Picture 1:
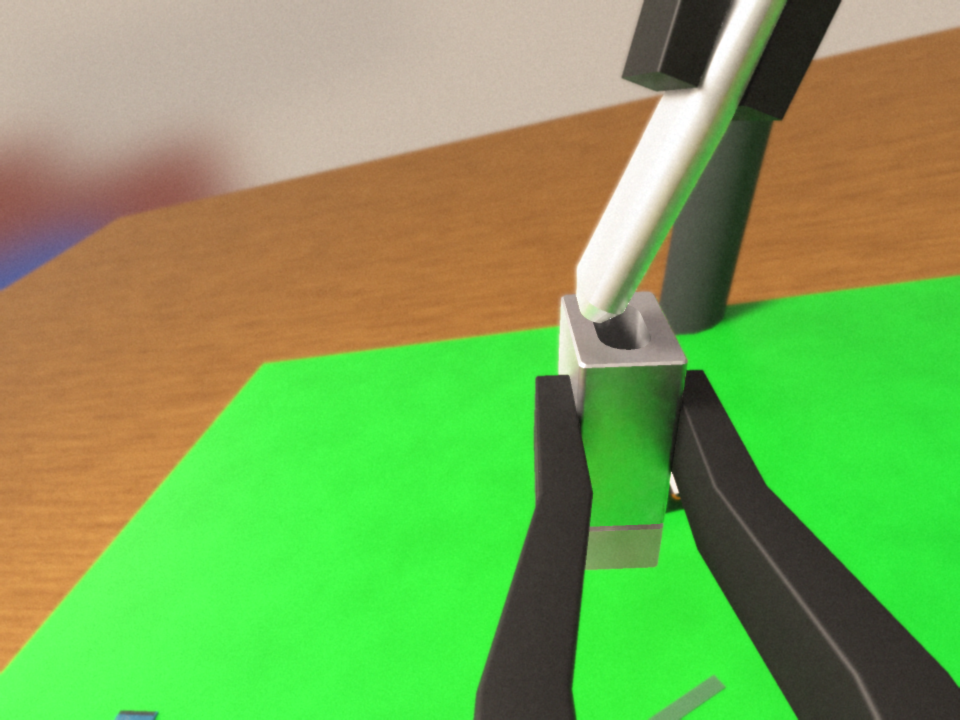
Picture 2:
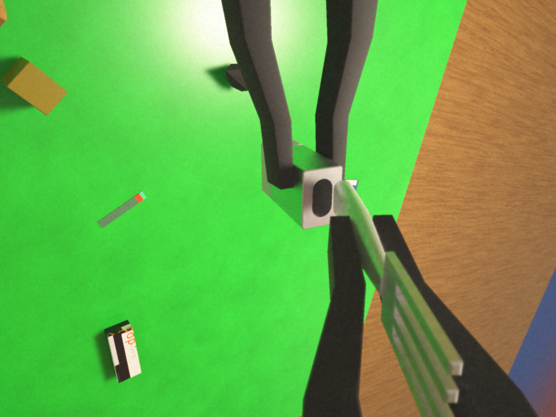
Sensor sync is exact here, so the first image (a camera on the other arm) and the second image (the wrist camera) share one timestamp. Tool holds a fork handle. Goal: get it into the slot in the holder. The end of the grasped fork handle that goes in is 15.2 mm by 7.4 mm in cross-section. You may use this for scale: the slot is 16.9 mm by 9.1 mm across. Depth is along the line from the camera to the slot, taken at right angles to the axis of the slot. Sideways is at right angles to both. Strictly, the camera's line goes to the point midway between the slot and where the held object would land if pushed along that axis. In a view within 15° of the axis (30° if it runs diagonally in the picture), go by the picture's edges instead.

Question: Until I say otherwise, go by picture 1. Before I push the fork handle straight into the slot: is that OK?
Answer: No. Swing the fork handle's tail end 22 deg left, pivoting on its leading end. Shift the fork handle 5.3 mm right and 3.3 mm away from the camera. Then slide it straight in.
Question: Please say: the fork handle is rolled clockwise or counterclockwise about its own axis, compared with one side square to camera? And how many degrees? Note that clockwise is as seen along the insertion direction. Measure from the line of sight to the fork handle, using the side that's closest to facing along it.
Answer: counterclockwise, 22 deg
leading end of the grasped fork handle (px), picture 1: (590, 307)
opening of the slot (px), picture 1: (619, 324)
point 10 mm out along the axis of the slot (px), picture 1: (624, 273)
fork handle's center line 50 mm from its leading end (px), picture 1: (750, 5)
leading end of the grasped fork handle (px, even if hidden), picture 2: (341, 195)
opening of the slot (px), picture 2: (322, 198)
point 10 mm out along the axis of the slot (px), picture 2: (334, 207)
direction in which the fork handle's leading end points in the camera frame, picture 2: [-0.01, -0.33, 0.94]
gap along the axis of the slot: 4.9 mm
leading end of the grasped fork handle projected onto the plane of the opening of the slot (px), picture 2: (335, 191)
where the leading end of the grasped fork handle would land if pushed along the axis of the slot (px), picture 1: (588, 332)
